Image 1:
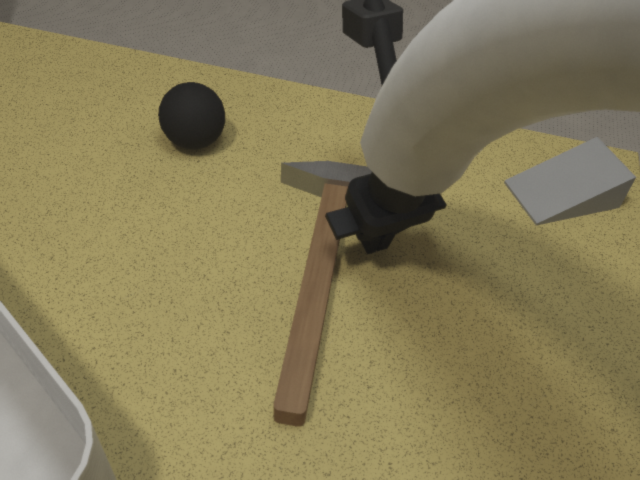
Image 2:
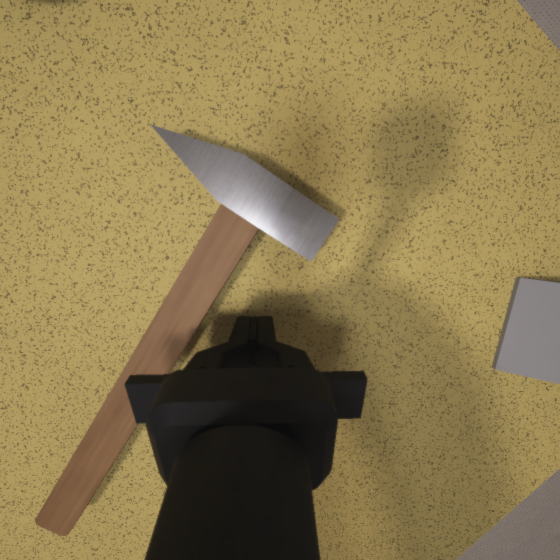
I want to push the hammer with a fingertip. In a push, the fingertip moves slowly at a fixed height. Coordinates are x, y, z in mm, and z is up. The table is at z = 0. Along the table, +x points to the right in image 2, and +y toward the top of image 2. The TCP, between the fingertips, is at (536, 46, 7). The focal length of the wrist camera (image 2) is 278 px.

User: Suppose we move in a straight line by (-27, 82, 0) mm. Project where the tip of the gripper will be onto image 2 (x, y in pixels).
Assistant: (201, 182)

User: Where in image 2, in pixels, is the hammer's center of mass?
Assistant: (241, 226)

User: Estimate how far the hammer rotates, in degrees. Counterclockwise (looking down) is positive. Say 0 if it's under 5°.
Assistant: -61
